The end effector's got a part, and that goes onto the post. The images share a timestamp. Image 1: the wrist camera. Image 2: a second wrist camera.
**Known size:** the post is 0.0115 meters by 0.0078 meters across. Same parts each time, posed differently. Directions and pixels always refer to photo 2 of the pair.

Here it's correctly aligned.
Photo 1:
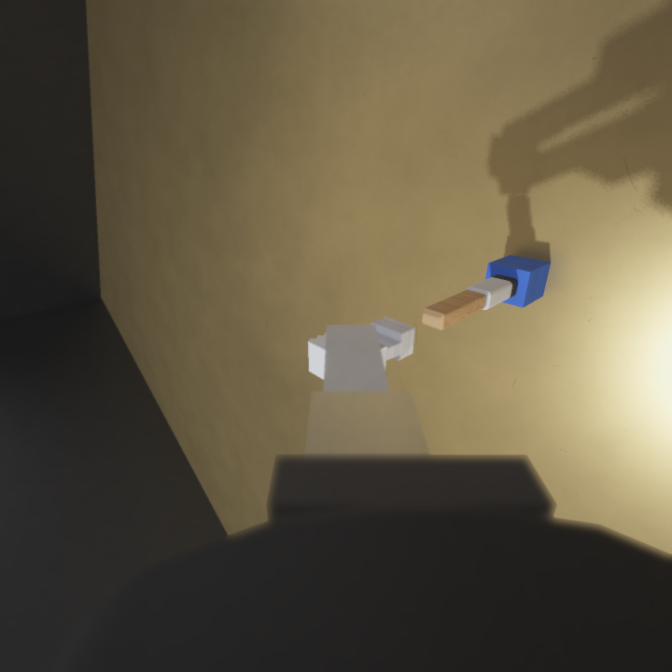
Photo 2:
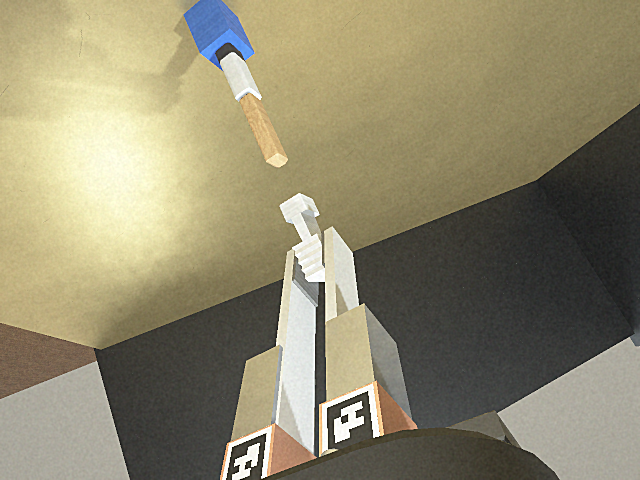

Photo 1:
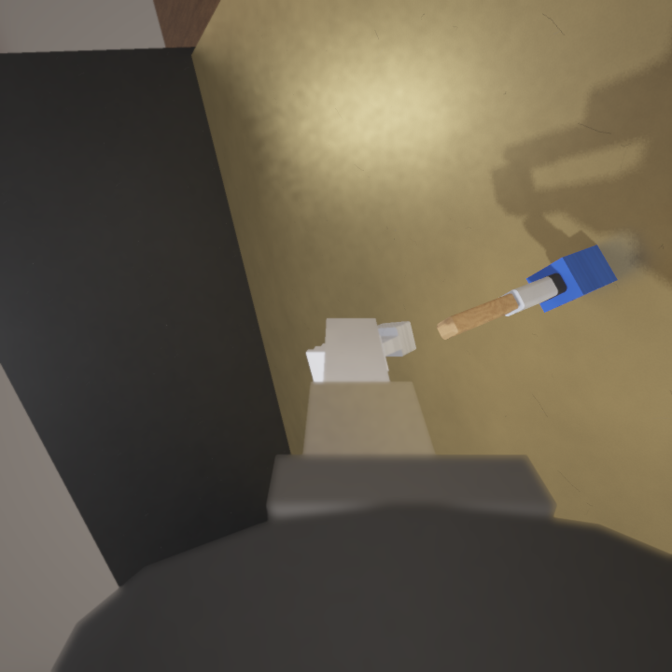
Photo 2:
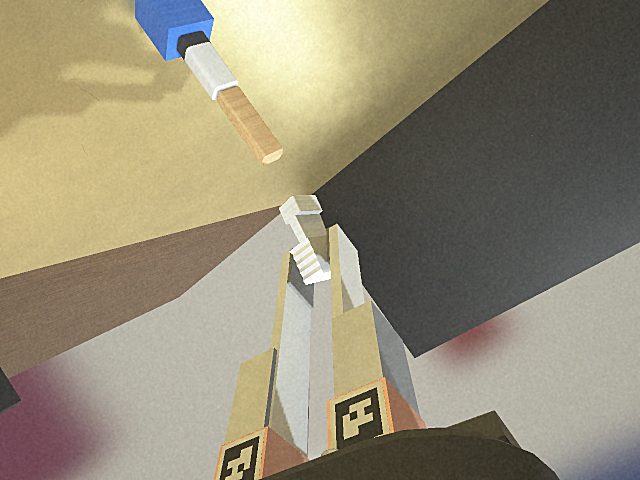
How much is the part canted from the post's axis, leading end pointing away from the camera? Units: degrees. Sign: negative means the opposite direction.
12.0
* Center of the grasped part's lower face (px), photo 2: [297, 201]
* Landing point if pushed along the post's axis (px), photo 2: [270, 164]
